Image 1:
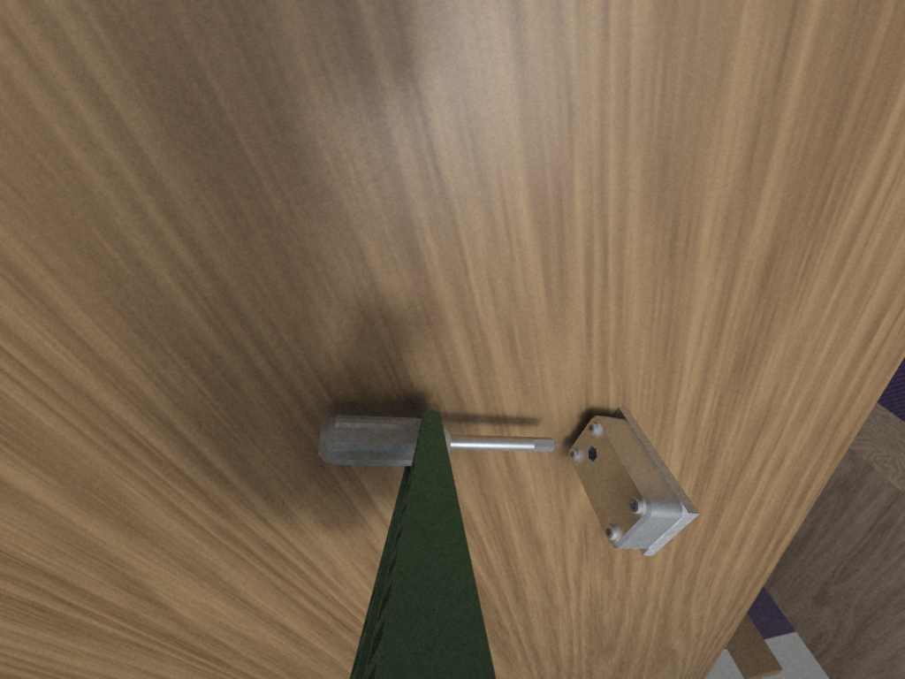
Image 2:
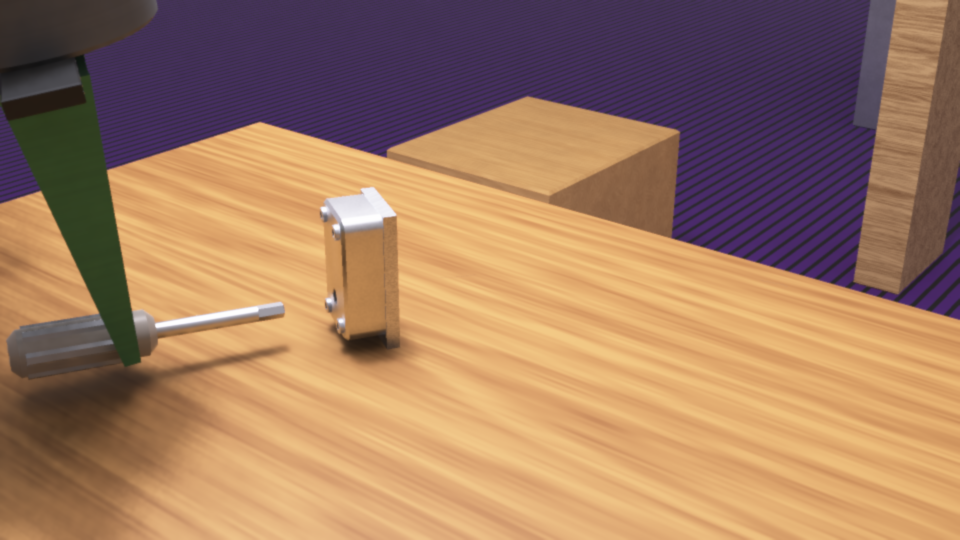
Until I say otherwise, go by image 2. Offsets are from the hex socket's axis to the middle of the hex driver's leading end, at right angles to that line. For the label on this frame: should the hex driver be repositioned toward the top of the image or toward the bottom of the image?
Top

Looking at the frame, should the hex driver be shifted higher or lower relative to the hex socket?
Higher

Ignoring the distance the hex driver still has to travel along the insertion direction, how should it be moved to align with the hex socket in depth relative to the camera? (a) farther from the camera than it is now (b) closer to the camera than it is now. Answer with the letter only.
b

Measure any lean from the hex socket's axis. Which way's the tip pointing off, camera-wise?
Away from the camera.
